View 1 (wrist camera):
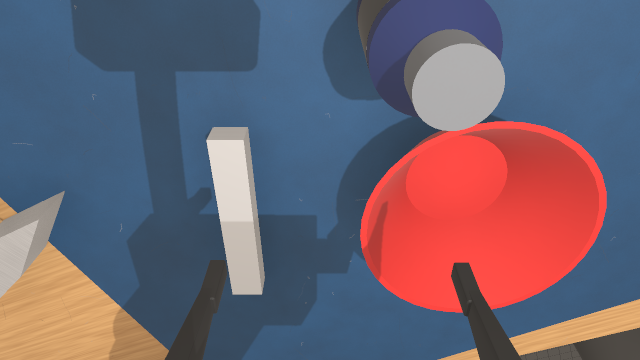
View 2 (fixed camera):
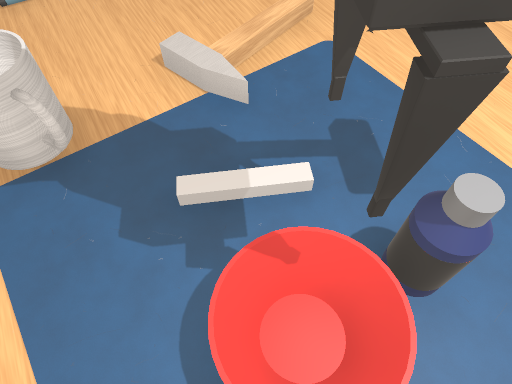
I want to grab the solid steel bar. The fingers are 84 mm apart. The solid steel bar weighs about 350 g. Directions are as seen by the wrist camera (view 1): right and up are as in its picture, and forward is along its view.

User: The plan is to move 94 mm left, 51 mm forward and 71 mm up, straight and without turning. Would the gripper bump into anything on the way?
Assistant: No

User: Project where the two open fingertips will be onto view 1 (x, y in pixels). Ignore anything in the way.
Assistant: (56, 101) and (227, 102)

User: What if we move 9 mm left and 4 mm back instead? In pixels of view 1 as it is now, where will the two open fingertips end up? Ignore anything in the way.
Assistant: (198, 269) and (429, 271)

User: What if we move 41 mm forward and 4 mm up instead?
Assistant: (245, 240) and (425, 242)

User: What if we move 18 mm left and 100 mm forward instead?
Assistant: (231, 234) and (371, 235)

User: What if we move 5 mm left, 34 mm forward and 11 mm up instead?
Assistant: (231, 227) and (417, 229)

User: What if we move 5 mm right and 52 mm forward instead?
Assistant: (259, 246) and (430, 247)

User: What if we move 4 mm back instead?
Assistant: (223, 269) and (454, 271)

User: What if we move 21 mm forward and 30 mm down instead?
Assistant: (237, 327) and (437, 330)

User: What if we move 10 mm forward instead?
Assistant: (232, 262) and (444, 264)
